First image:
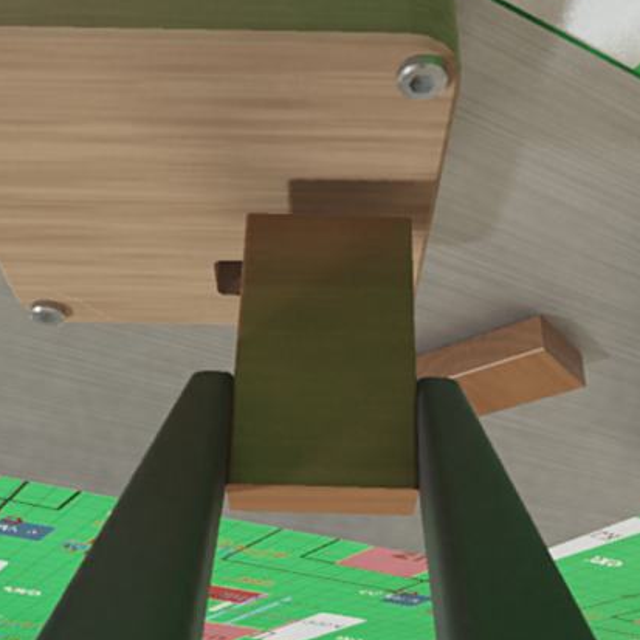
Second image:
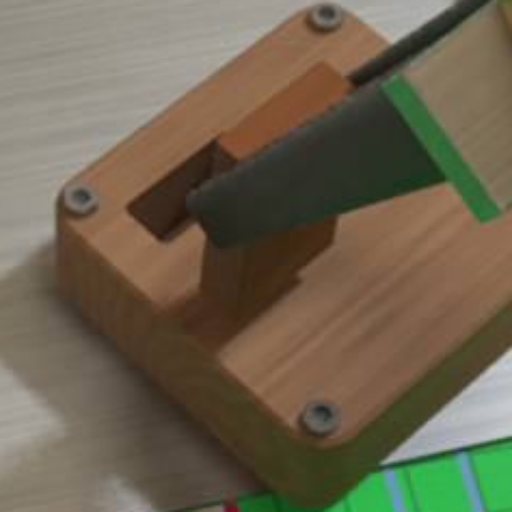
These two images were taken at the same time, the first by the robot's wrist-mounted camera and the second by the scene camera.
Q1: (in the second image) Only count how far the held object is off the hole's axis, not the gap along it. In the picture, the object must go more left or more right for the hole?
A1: More left
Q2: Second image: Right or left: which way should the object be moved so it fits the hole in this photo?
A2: left
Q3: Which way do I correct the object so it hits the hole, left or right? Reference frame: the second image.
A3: left
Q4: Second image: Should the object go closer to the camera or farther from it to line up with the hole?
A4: Farther
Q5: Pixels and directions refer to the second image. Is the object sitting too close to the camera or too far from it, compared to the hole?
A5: Too close
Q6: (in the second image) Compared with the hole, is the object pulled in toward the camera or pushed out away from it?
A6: Pulled in
